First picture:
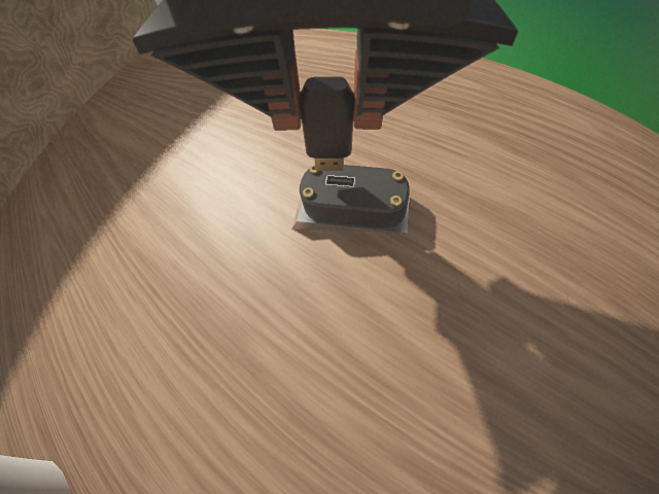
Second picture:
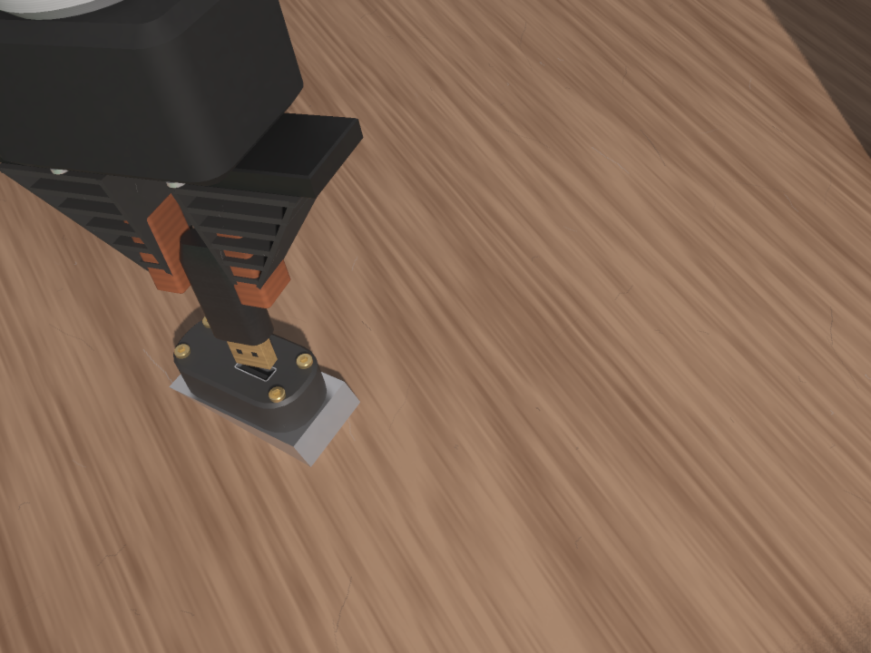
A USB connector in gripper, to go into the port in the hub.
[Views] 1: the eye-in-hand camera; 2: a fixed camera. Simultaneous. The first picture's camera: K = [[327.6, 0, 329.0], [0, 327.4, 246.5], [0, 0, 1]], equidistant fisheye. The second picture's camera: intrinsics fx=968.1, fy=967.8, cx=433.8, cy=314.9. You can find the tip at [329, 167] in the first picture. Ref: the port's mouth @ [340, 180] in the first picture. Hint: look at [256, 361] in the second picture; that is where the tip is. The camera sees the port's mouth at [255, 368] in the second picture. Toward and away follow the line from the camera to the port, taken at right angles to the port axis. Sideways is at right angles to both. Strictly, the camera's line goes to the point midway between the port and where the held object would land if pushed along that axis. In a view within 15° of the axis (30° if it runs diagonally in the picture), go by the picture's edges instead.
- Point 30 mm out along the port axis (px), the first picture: [334, 131]
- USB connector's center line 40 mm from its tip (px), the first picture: [326, 97]
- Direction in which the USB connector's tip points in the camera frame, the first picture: [0.02, 0.38, 0.93]
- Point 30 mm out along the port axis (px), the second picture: [225, 302]
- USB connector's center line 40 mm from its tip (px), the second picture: [211, 256]
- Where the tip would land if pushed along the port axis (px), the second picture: [263, 376]
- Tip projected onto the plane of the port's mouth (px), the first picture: [331, 177]

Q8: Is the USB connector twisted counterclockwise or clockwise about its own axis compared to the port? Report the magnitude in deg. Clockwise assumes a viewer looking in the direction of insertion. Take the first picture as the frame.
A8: Counterclockwise, 9 degrees

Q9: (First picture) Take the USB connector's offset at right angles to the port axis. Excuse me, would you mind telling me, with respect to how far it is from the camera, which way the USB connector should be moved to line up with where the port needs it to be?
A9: Nearer the camera

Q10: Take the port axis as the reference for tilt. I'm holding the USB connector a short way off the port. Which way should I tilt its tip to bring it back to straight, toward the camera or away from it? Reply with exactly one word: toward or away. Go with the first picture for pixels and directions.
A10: toward

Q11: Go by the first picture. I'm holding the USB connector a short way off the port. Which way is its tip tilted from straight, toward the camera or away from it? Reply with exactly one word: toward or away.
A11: away

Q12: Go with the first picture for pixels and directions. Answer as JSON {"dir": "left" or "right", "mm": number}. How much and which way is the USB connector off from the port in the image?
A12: {"dir": "left", "mm": 3.8}

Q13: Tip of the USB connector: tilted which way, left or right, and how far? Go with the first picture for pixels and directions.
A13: 4° to the left

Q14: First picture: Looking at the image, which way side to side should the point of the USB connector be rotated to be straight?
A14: Right

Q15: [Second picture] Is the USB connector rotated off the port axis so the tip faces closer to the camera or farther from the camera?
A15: Closer

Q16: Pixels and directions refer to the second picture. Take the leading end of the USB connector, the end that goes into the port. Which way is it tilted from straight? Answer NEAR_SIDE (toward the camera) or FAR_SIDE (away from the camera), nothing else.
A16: NEAR_SIDE
